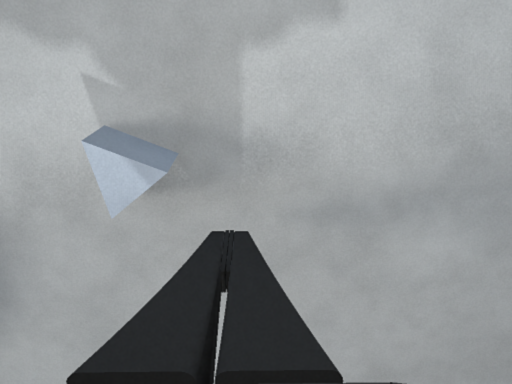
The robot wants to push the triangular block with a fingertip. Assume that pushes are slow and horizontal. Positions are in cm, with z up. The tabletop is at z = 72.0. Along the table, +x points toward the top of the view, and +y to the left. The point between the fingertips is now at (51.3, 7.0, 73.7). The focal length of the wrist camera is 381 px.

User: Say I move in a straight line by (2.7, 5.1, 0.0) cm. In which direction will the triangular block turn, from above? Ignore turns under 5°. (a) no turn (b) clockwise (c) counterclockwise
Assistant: b

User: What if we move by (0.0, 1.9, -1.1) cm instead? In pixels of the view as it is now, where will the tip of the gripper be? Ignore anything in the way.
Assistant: (189, 226)

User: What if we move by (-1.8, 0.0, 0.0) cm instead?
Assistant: (231, 274)

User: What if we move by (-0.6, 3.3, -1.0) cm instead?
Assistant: (159, 240)
